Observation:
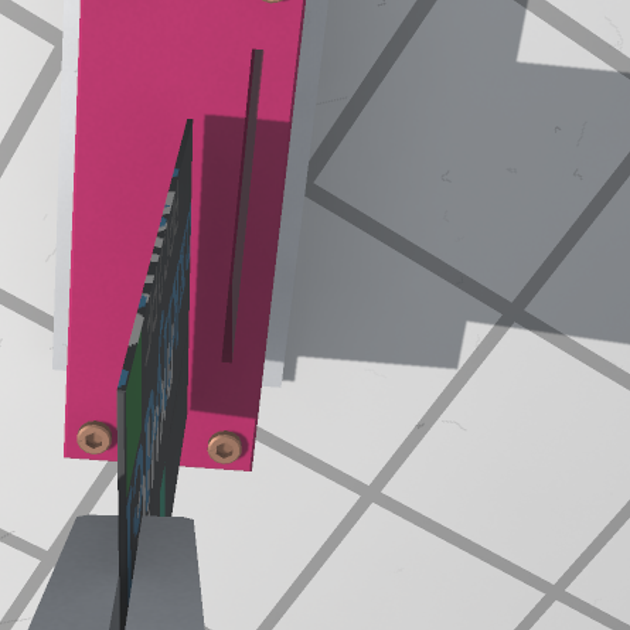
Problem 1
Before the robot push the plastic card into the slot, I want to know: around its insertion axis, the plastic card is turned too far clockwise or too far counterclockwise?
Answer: Too far counterclockwise
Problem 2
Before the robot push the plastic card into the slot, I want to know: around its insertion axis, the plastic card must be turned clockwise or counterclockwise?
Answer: Clockwise
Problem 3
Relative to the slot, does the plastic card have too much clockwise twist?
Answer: No.
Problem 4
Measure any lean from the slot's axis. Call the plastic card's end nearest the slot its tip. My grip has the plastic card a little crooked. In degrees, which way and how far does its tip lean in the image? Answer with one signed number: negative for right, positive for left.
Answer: -3°
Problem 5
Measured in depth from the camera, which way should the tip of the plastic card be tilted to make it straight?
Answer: Away from the camera
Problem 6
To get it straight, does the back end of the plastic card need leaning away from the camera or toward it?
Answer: Toward the camera
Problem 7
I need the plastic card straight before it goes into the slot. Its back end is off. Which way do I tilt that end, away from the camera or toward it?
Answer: Toward the camera.
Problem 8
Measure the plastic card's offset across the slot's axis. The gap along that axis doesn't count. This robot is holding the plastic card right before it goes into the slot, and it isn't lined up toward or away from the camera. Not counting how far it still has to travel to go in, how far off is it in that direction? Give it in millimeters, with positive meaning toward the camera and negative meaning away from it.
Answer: -10 mm
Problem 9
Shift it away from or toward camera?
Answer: Toward
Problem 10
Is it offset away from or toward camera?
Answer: Away
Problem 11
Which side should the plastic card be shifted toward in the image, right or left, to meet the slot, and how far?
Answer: Right, 9 mm
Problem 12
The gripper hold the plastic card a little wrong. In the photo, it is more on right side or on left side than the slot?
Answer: Left side
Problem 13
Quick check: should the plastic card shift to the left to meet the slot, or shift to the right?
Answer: It should shift to the right.
